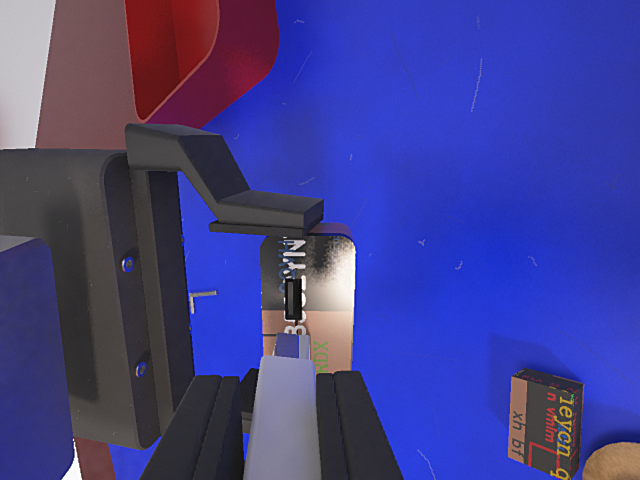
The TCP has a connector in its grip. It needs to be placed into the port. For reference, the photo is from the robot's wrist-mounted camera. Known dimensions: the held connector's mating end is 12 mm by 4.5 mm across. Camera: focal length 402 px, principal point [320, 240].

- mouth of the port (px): [293, 299]
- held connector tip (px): [284, 358]
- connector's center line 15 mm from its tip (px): [281, 406]
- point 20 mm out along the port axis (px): [285, 335]
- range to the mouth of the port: 11.1 cm
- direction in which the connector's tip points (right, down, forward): [-0.06, -0.27, 0.96]
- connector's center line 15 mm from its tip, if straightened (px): [274, 405]
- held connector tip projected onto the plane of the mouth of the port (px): [295, 304]

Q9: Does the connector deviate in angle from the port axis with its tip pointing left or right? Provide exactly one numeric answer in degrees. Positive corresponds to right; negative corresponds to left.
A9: -5

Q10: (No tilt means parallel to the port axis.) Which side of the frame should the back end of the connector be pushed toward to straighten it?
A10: Left

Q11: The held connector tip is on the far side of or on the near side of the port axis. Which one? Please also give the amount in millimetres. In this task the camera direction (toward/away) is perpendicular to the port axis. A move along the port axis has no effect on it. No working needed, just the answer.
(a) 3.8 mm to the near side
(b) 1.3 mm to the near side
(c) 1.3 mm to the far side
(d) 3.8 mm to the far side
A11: c

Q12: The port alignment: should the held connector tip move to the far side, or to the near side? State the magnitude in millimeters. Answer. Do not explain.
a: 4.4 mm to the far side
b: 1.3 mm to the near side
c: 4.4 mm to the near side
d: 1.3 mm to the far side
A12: b

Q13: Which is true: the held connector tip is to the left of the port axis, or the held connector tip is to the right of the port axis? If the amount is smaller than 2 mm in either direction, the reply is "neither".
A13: neither

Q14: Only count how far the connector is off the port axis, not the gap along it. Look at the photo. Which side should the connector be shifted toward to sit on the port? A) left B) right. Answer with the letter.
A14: A

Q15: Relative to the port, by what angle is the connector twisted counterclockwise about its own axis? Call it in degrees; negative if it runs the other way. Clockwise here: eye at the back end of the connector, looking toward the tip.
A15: -9

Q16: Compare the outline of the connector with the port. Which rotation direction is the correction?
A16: Counterclockwise

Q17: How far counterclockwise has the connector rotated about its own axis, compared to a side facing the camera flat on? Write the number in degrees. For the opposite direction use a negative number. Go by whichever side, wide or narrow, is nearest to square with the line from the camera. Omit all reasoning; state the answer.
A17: -5
